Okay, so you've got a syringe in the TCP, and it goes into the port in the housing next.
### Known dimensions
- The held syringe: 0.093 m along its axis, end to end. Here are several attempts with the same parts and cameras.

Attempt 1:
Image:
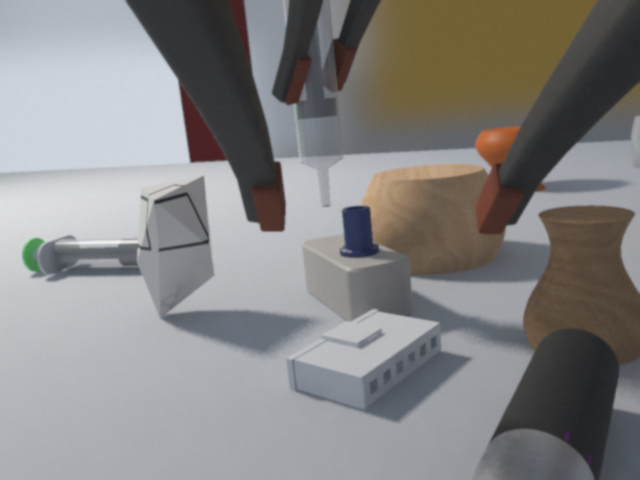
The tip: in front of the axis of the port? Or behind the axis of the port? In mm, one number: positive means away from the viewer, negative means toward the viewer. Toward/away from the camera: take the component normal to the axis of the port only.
2.6
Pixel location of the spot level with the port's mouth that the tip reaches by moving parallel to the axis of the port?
(326, 209)

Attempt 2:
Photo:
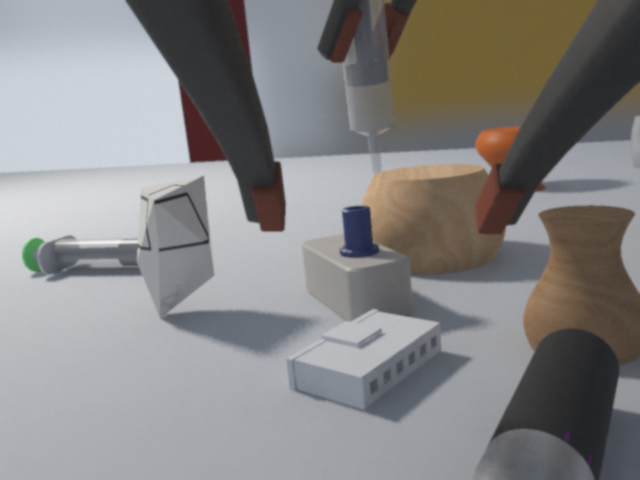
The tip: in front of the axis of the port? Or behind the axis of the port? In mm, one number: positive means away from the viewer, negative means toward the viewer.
5.3
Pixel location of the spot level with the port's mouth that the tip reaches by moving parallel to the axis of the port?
(379, 203)

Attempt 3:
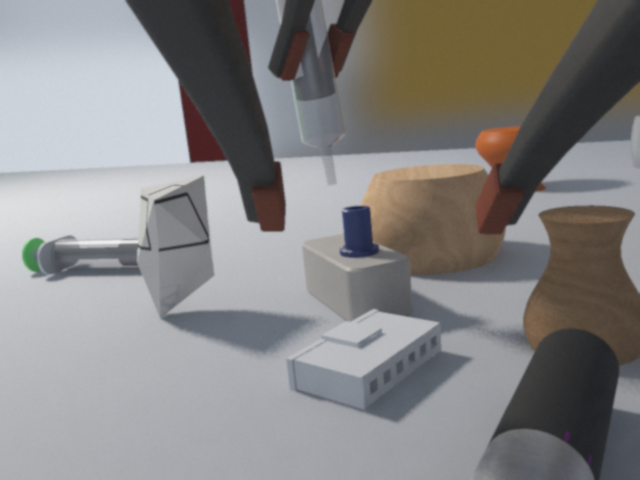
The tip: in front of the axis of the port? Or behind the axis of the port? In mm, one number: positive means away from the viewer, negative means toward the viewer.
-1.4
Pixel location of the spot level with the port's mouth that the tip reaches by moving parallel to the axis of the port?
(334, 210)

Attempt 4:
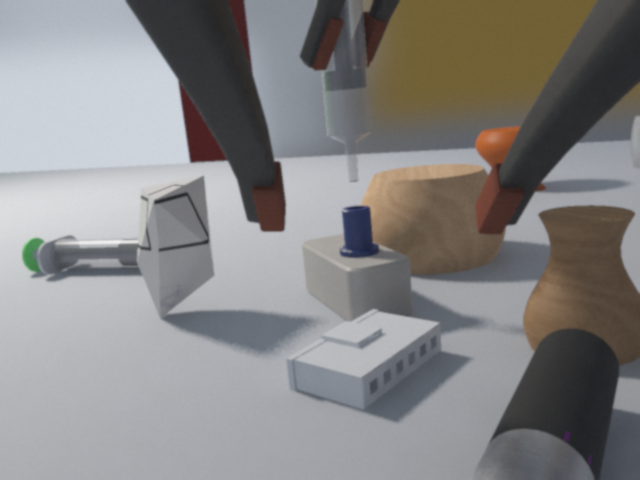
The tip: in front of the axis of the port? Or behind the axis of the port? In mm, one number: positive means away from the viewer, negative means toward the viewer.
0.0
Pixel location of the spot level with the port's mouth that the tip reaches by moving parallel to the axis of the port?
(355, 207)

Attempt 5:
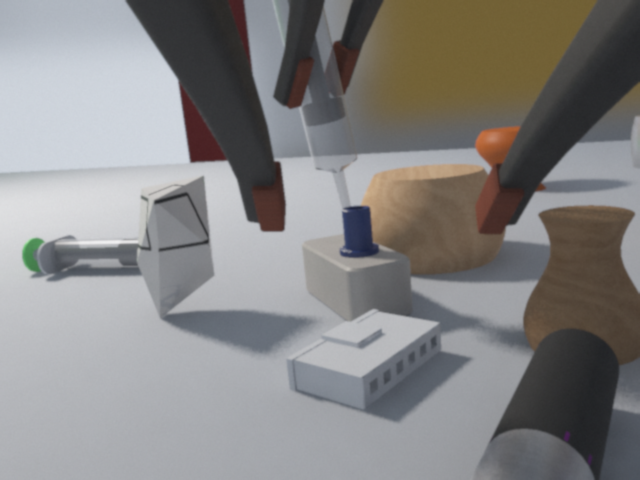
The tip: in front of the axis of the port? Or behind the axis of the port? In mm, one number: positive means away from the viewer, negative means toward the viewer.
0.9
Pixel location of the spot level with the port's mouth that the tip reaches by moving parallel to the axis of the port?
(346, 208)

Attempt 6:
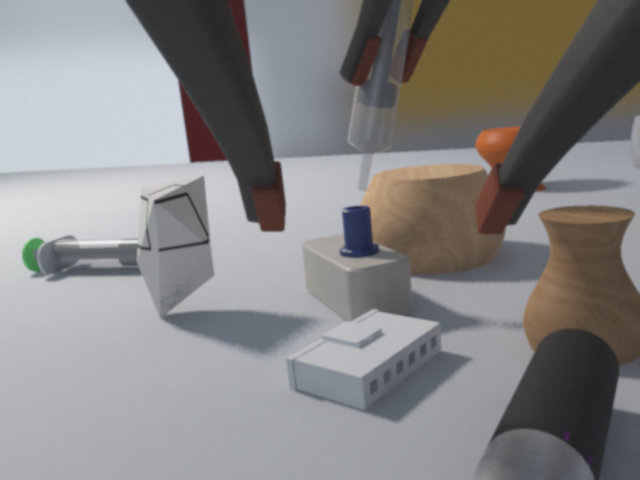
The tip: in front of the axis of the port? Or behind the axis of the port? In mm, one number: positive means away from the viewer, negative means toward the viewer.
0.4
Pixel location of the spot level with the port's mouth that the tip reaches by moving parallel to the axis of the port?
(362, 207)

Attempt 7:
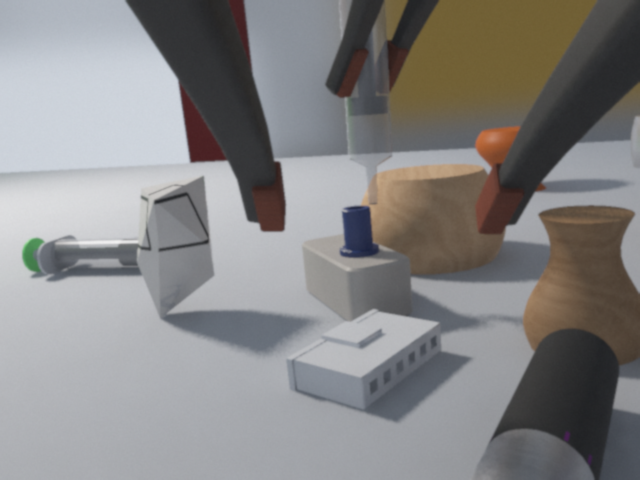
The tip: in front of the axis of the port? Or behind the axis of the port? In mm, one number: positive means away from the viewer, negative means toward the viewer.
4.0
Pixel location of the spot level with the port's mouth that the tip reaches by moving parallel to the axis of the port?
(373, 204)

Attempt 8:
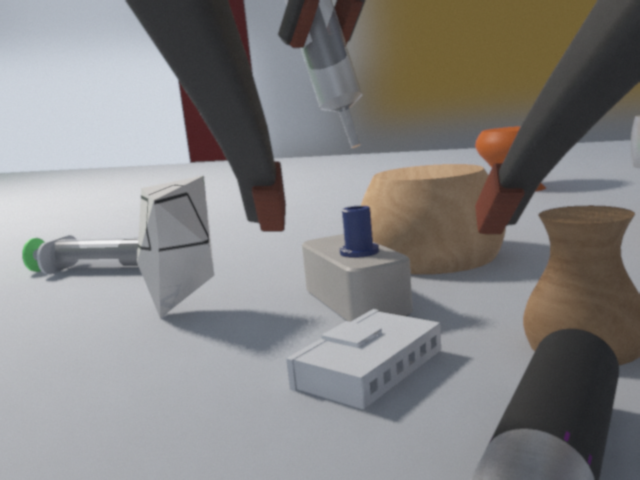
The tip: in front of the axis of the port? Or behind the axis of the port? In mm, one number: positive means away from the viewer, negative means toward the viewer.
-0.3
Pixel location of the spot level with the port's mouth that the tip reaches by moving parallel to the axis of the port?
(360, 207)
